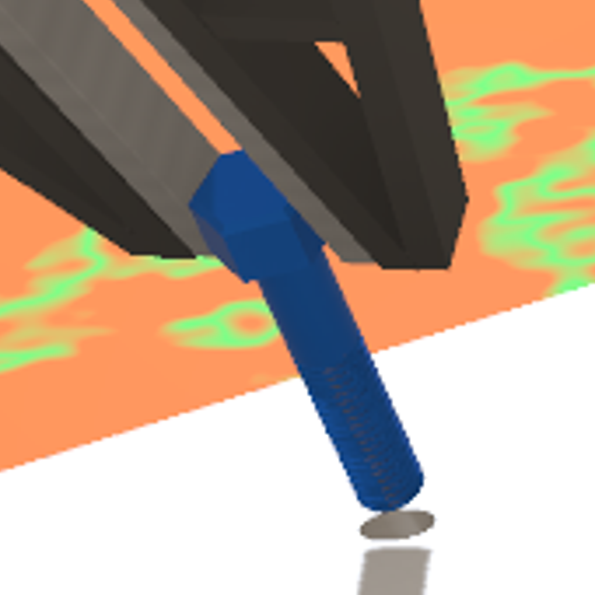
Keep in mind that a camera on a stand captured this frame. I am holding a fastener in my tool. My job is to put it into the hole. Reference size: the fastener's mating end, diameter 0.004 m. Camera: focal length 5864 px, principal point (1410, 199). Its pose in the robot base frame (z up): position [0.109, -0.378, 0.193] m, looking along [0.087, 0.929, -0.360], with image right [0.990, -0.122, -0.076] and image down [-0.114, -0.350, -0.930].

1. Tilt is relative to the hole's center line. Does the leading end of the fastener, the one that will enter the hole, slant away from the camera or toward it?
away
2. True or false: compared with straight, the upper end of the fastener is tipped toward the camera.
True
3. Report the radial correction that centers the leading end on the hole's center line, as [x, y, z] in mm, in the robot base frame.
[0.0, 0.0, 0.0]
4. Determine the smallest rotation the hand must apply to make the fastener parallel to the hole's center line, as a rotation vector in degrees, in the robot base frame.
[-23, 9, 0]
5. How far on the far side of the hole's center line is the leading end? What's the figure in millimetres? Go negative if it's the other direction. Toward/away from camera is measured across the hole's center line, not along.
0.0
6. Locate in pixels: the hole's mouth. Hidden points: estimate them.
(397, 525)
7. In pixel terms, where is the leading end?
(391, 487)
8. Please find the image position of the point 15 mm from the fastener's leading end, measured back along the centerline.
(306, 301)
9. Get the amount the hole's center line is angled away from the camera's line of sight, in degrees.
67
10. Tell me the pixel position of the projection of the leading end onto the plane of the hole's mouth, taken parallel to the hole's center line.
(396, 525)
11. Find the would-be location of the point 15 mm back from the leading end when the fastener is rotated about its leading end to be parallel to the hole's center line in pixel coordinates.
(352, 233)
